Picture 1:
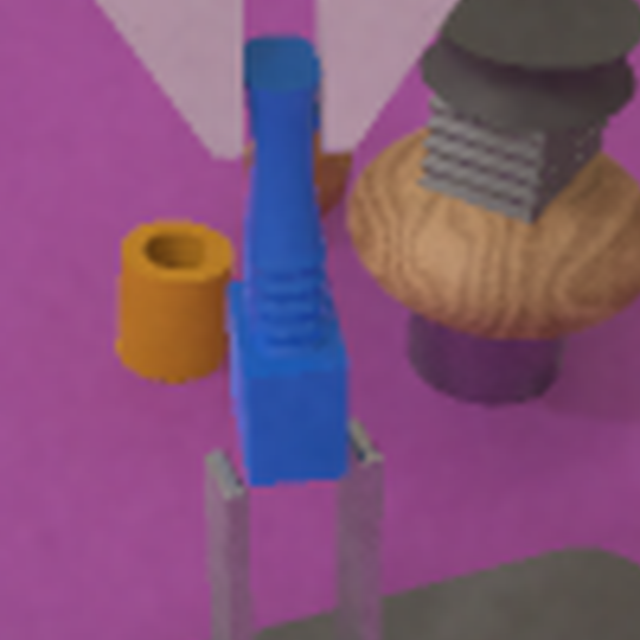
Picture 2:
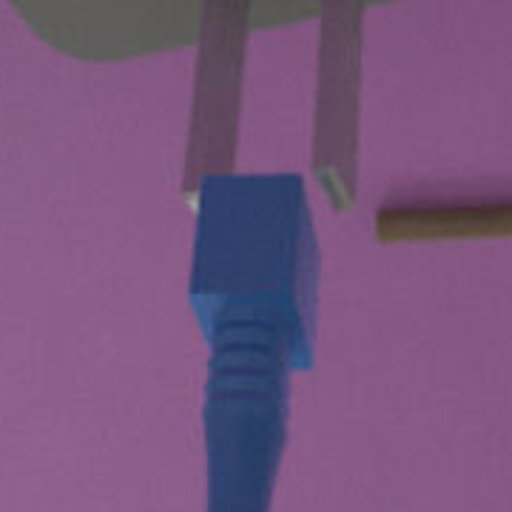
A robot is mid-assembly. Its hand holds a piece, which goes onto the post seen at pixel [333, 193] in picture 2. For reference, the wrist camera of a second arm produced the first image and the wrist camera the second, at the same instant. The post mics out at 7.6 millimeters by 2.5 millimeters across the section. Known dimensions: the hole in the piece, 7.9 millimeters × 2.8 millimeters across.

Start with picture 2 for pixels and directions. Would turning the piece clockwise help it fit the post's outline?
No.
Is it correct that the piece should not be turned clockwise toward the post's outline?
Yes
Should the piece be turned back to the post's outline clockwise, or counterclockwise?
counterclockwise
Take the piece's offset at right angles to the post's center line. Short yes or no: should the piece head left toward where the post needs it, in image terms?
No
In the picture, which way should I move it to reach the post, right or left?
right
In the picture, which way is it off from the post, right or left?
left
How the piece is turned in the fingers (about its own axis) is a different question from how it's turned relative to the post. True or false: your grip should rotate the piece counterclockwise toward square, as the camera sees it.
False
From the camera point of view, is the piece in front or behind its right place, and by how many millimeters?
Behind, 2.6 mm
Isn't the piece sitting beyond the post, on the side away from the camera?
Yes
